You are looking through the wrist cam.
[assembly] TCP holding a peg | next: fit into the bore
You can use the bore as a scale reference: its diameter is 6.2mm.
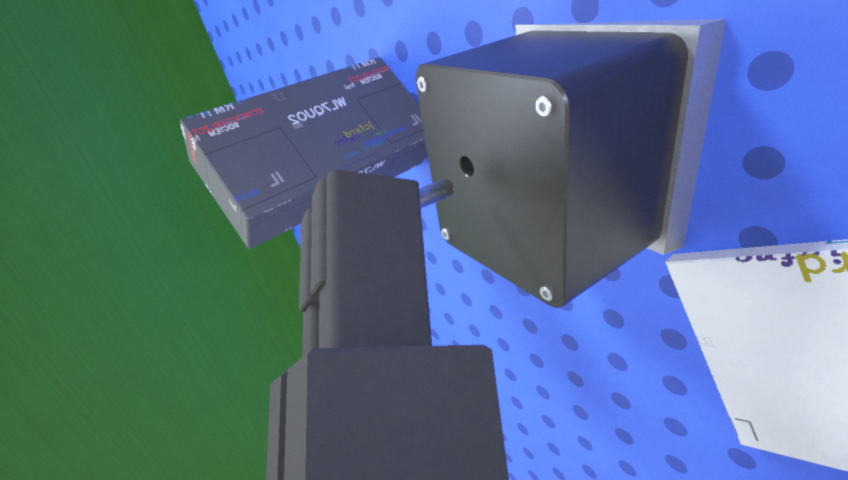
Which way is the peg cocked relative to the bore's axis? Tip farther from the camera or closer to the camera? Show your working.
Tip at [449, 186]
10 mm back along its center line: [422, 197]
If it were straight, that would be at [420, 199]
The difference has a component of 1.8 px closer to the camera
At about 1.65 px/mm, that's 1.8 / 1.65 = 1.1 mm
Its rear end leans asin(1.1 / 10) = 6° that way, so its tip points farther from the camera
So: Farther
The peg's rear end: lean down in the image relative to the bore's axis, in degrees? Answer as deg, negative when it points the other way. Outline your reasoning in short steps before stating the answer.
Tip at [449, 186]
10 mm back along its center line: [422, 197]
If it were straight, that would be at [420, 199]
The difference has a component of 1.6 px up in the image
At about 3.71 px/mm, that's 1.6 / 3.71 = 0.4 mm
Its rear end leans asin(0.4 / 10) = 2° that way, so its tip points down in the image
So: -2
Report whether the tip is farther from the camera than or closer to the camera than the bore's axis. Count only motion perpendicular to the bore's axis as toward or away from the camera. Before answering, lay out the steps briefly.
Tip at [449, 186], bore at [466, 166]
Gap along the axis ≈ 9.0 mm
Pushed straight in, it lands at [474, 175]
Its miss has a component of 3.4 px closer to the camera
Scale that way ≈ 1.93 px/mm
Offset = 3.4 / 1.93 = 1.8 mm
So: Closer
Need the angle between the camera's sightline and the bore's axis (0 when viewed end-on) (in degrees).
57°
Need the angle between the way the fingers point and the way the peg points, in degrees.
63°
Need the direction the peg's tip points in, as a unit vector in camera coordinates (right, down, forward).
[0.78, -0.36, 0.52]
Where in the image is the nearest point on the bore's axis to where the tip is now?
[442, 177]
